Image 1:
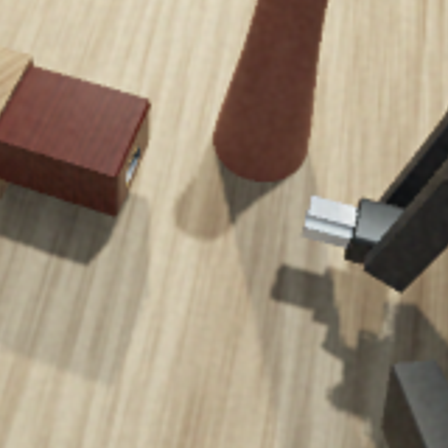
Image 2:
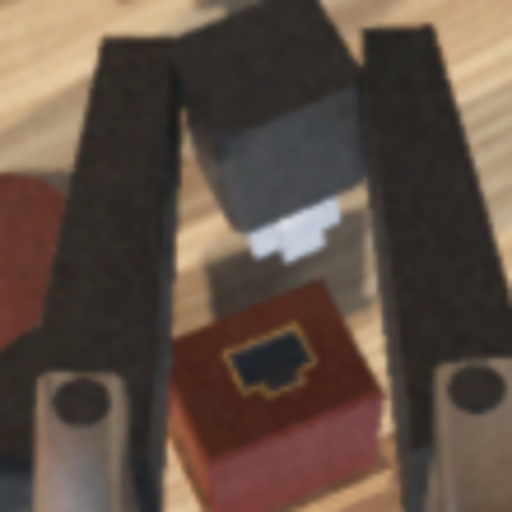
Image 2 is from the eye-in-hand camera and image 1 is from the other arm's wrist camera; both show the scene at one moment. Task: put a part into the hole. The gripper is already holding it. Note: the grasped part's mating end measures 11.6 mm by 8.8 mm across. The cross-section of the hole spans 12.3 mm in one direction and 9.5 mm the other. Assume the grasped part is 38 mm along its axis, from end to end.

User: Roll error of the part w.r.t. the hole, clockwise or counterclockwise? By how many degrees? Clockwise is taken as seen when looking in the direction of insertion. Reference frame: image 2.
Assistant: 0°
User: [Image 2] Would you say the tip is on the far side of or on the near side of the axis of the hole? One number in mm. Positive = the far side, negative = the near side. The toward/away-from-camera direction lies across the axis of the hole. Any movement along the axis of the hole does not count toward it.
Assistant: -4
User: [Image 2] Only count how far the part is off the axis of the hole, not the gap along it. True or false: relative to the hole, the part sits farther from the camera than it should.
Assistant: False
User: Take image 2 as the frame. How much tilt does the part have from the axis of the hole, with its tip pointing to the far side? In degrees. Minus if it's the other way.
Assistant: 1
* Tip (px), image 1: [306, 216]
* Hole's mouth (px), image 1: [133, 164]
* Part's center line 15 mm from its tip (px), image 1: [351, 228]
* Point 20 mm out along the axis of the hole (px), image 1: [191, 182]
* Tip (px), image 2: [287, 220]
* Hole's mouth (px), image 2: [270, 358]
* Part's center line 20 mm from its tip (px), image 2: [276, 144]
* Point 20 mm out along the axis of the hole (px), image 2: [266, 313]
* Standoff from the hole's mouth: 59 mm
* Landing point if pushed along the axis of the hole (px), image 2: [294, 377]
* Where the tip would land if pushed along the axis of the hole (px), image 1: [131, 161]
